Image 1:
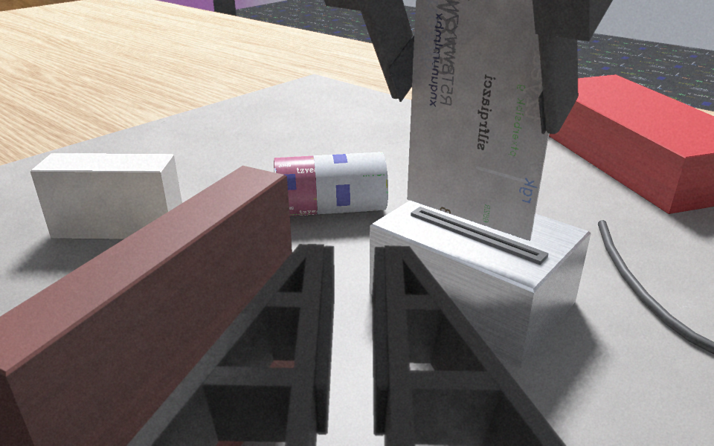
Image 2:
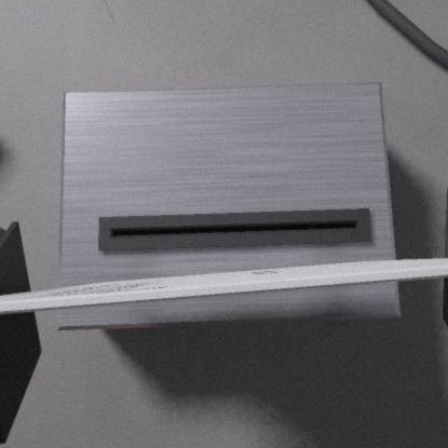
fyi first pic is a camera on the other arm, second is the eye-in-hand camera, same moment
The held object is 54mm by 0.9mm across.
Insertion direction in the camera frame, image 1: [0.00, 0.87, 0.50]
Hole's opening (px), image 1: (475, 231)
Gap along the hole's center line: 10 mm
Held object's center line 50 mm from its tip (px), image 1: (478, 95)
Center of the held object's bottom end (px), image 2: (236, 273)
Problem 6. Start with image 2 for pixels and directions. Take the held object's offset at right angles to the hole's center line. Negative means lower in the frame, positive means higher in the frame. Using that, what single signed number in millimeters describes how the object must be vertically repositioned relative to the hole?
+10 mm
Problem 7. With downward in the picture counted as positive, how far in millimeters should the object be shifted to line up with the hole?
-10 mm
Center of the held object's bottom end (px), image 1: (465, 219)
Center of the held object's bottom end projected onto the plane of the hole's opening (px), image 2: (235, 273)
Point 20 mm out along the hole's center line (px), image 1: (480, 188)
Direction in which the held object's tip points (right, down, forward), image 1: [0.00, 0.86, 0.51]
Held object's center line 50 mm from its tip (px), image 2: (240, 278)
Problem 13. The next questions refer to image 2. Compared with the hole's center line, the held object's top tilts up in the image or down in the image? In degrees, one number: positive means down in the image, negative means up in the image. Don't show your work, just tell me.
0
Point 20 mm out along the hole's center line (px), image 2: (235, 223)
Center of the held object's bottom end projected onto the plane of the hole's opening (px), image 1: (462, 240)
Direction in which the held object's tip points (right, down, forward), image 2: [-0.03, 0.21, 0.98]
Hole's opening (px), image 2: (235, 229)
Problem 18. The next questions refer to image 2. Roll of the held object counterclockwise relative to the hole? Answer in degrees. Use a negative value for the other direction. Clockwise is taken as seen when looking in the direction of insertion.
3
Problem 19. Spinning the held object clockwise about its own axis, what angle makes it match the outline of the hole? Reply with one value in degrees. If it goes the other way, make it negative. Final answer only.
3
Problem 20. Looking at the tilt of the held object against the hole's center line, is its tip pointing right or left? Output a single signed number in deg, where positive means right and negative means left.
0
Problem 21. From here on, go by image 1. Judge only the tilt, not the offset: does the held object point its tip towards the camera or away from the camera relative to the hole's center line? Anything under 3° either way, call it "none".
none
